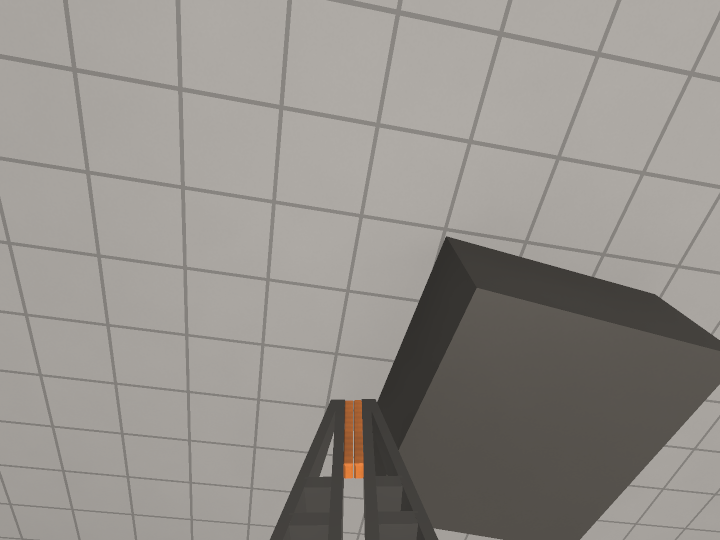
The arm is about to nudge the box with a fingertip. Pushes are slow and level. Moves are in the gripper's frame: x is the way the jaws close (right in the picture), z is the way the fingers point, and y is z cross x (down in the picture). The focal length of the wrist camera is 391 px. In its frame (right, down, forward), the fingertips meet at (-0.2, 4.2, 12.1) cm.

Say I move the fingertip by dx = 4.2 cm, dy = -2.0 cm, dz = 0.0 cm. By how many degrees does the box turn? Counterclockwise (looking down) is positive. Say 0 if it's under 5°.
-23

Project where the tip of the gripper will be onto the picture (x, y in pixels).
(497, 352)

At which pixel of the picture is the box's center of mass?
(512, 404)

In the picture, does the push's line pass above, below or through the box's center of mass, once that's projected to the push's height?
Above it
